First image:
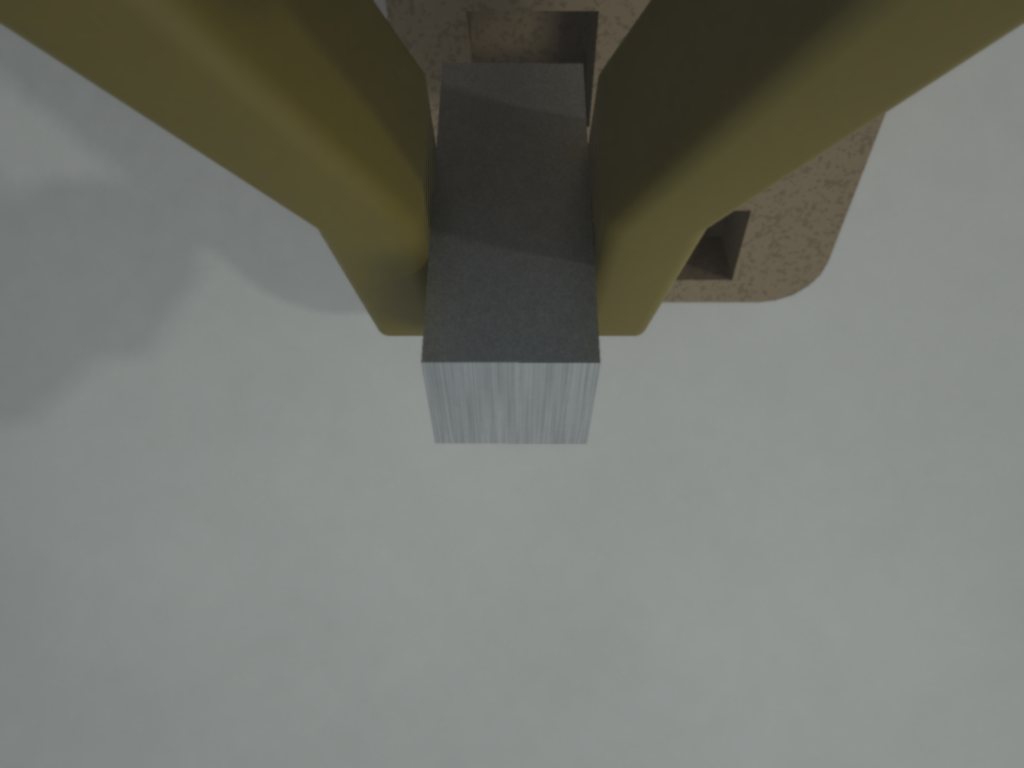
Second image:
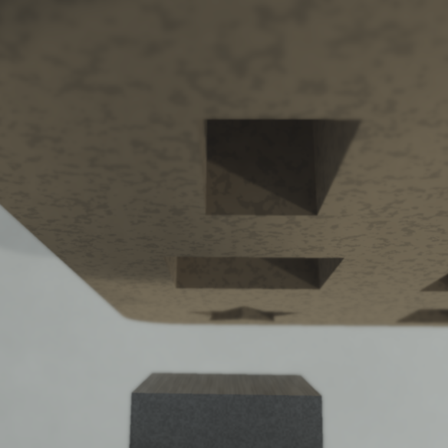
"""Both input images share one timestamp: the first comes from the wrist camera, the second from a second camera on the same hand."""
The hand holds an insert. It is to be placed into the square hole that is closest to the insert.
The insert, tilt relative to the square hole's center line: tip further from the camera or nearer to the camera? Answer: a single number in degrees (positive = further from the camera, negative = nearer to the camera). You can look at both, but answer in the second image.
-8.8
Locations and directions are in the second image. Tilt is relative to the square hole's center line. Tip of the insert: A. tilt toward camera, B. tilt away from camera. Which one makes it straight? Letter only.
B
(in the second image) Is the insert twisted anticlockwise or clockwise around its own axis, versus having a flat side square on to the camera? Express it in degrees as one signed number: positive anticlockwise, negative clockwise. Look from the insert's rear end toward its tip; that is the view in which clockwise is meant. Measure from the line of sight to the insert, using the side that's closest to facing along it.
-0.1
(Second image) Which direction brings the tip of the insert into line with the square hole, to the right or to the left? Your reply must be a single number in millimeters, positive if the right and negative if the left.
2
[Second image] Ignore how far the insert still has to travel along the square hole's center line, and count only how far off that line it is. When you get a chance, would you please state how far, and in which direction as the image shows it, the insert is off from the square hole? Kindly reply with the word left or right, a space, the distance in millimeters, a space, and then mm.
left 2 mm
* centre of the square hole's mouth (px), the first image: (531, 72)
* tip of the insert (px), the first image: (512, 118)
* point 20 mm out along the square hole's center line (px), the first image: (533, 163)
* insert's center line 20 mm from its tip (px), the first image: (511, 242)
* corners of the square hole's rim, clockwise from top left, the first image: (465, 10), (599, 10), (589, 127), (470, 127)
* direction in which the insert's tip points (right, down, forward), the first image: [0.00, -0.86, 0.51]
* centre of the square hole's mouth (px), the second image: (250, 274)
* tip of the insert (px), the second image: (226, 382)
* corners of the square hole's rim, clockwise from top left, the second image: (163, 256), (344, 257), (319, 289), (175, 288)
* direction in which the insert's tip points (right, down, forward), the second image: [0.01, -0.97, 0.22]
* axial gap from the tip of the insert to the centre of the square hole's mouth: 11 mm
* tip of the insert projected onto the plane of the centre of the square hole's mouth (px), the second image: (226, 274)
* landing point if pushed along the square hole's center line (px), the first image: (512, 73)
